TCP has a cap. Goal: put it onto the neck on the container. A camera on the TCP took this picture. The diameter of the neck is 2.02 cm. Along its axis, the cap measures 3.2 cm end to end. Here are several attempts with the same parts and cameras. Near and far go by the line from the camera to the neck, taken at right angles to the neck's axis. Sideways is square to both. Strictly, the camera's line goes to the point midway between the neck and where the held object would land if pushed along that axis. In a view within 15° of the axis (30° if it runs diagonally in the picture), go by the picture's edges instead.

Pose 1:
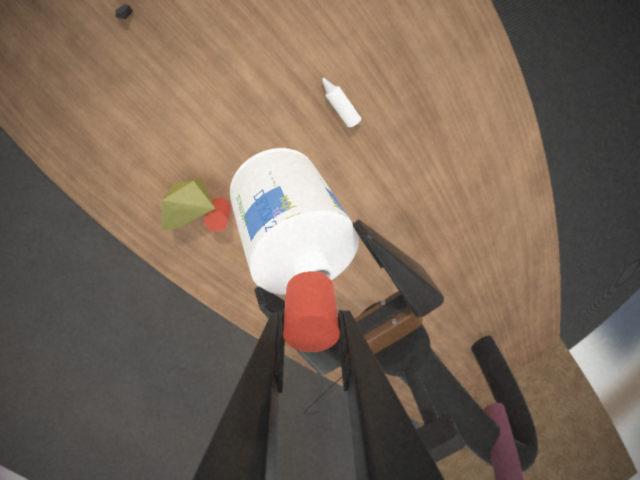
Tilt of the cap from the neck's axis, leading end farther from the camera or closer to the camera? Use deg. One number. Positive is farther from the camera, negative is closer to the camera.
20

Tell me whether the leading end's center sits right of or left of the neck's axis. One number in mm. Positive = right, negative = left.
-5.4

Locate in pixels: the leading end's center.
(310, 289)

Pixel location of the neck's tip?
(316, 280)

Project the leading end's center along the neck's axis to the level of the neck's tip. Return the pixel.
(306, 281)

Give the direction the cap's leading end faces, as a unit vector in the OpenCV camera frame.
[-0.04, -0.52, 0.85]

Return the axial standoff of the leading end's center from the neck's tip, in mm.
5.7 mm

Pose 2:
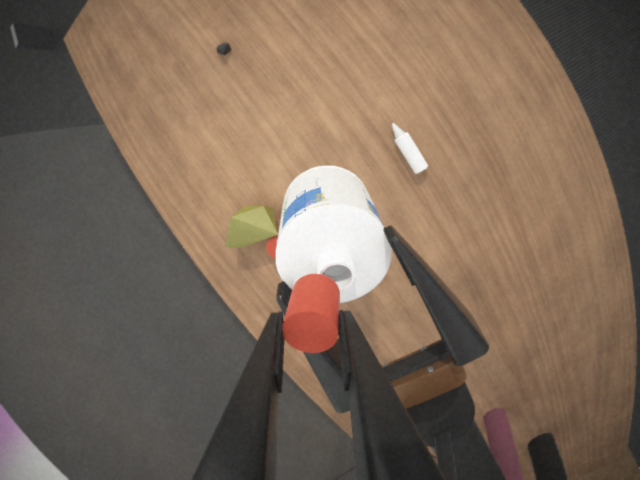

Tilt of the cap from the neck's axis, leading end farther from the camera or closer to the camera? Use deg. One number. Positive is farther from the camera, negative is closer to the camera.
6

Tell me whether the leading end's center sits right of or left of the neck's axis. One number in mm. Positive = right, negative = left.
-11.7

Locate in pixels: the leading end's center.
(316, 293)

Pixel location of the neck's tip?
(336, 277)

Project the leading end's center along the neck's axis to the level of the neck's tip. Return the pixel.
(316, 290)

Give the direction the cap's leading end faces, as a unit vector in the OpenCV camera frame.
[0.08, -0.42, 0.90]

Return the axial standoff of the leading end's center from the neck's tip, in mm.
2.4 mm

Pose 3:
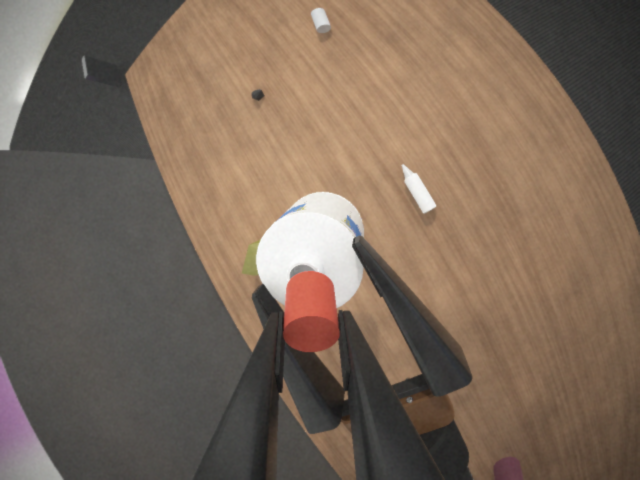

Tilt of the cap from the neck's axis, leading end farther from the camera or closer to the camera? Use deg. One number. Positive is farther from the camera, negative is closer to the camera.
-9

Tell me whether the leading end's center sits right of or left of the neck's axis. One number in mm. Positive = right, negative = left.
5.8

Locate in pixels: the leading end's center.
(310, 289)

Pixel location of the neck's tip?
(303, 277)

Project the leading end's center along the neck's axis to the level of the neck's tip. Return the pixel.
(313, 281)

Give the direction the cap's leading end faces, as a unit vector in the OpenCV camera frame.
[-0.04, -0.52, 0.85]

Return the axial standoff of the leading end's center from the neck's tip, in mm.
10.8 mm

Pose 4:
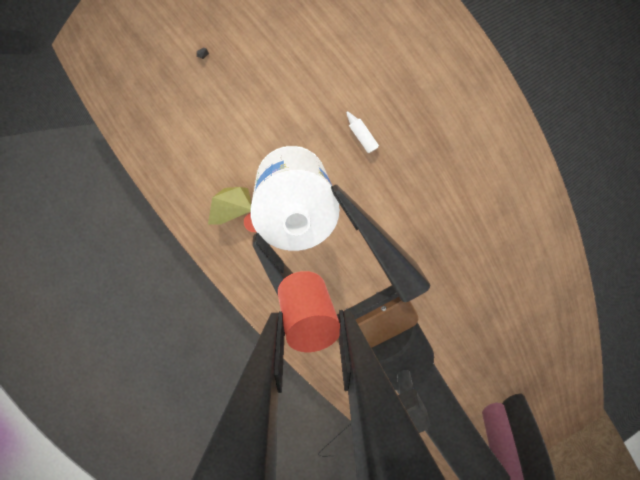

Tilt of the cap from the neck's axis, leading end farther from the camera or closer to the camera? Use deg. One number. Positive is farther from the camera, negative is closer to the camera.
-1

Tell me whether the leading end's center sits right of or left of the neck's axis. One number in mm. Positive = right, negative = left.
-2.1

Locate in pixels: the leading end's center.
(301, 290)

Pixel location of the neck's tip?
(296, 223)

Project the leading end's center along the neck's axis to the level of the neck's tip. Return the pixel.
(294, 228)

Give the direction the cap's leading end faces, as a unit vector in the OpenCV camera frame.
[-0.22, -0.52, 0.83]

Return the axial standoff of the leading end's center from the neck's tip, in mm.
67.2 mm

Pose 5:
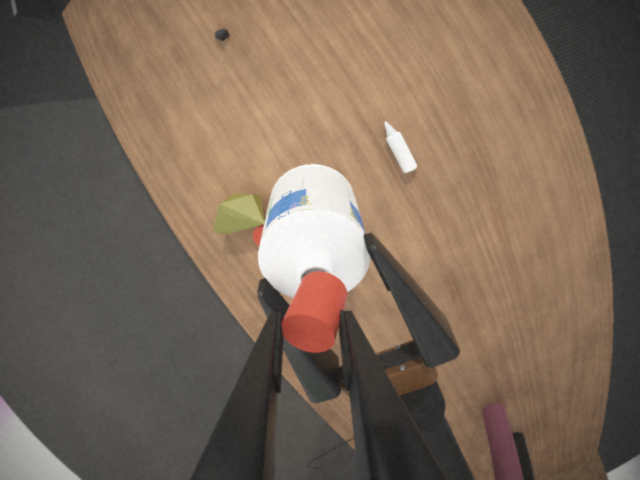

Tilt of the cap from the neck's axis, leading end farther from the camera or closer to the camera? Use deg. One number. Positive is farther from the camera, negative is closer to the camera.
4

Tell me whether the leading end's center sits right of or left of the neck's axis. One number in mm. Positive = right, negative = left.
4.2

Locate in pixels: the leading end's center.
(323, 290)

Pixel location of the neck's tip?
(315, 279)

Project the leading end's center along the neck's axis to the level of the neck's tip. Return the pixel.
(322, 279)

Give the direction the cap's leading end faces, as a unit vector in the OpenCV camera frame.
[0.24, -0.51, 0.83]

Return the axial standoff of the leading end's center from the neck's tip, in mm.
8.9 mm

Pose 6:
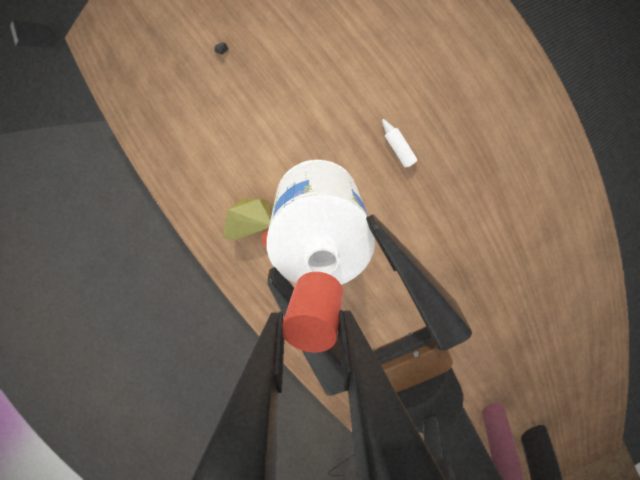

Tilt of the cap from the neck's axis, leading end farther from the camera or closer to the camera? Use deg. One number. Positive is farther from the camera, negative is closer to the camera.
1

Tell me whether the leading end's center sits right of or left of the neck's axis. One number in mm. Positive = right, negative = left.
-2.8

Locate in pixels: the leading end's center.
(319, 290)

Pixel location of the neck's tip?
(322, 262)

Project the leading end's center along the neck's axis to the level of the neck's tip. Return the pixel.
(317, 269)

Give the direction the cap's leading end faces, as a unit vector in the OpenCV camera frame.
[0.15, -0.51, 0.85]

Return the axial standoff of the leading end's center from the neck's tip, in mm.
18.6 mm
